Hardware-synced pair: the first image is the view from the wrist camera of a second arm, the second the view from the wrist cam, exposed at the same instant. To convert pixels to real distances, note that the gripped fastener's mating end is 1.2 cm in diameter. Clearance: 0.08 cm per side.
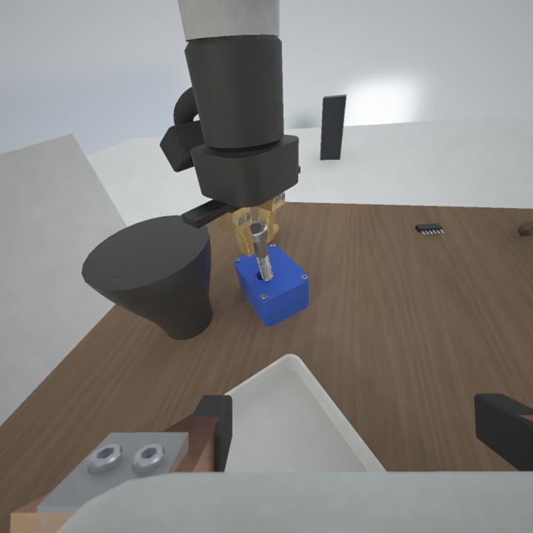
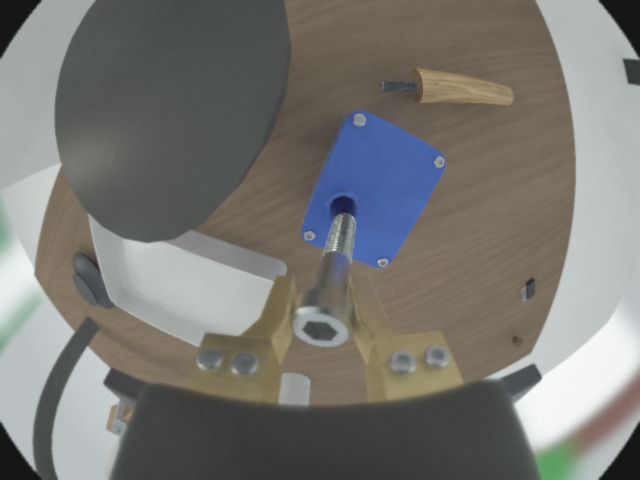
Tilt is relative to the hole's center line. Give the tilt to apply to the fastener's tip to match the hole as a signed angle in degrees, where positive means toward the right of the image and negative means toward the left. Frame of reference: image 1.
-4°
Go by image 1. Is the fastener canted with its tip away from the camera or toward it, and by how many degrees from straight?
Tip away from the camera, 9°
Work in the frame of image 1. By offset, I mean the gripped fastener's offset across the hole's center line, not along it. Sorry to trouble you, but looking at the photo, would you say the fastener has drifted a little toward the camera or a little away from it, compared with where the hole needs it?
toward
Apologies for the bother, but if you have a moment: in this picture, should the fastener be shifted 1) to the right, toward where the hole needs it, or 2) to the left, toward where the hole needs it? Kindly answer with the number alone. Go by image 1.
2
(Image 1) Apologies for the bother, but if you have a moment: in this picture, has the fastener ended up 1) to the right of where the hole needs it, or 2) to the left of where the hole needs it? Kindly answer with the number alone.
1
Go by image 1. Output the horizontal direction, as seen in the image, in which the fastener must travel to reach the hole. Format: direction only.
left
